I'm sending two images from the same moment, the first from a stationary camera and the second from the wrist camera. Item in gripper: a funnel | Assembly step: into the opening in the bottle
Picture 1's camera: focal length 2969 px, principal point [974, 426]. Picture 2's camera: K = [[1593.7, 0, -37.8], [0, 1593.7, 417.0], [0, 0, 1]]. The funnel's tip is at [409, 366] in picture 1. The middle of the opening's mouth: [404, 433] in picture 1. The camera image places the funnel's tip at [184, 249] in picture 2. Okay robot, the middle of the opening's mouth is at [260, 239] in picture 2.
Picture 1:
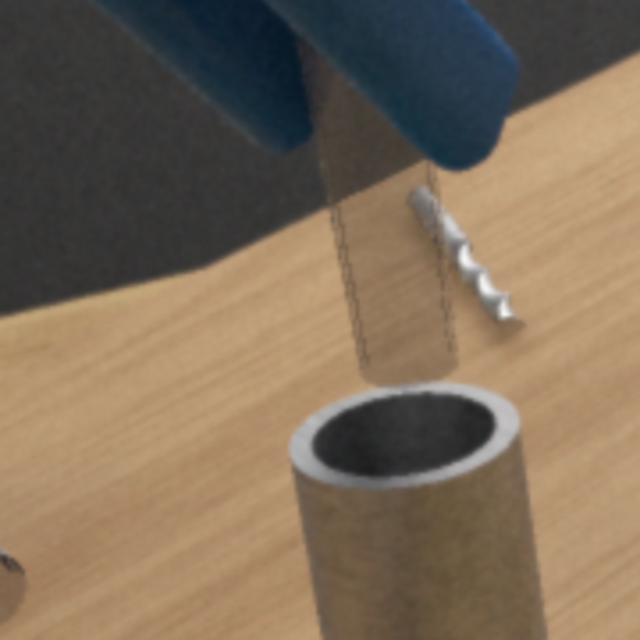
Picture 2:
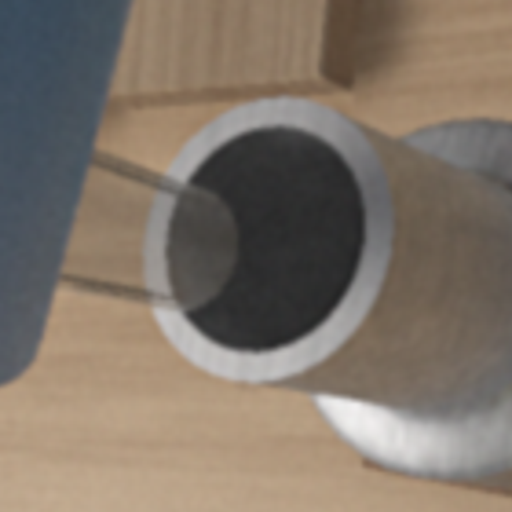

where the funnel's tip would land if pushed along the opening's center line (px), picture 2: [222, 260]
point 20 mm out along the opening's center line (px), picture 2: [130, 198]
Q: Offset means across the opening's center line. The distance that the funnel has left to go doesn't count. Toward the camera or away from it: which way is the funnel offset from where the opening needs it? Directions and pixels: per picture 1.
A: Away
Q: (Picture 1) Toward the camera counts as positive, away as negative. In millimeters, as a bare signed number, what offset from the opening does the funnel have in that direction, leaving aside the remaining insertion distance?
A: -4
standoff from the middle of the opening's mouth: 6 mm
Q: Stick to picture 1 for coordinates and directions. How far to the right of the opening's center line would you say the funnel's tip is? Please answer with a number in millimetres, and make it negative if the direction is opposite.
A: 2
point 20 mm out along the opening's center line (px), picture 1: [379, 271]
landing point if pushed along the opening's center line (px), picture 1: [417, 416]
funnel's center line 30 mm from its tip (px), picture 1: [372, 118]
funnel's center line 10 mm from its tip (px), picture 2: [117, 230]
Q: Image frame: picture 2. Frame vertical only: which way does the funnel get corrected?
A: Toward the top
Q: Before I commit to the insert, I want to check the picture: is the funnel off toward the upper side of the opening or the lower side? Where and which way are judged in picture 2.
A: It's off toward the lower side in the picture.
